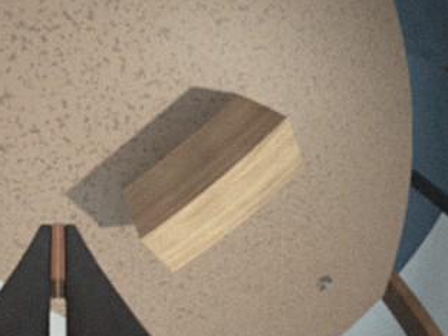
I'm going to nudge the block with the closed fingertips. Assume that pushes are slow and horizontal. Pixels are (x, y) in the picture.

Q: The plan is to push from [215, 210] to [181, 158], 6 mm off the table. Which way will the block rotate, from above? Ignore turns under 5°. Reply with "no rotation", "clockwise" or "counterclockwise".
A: clockwise
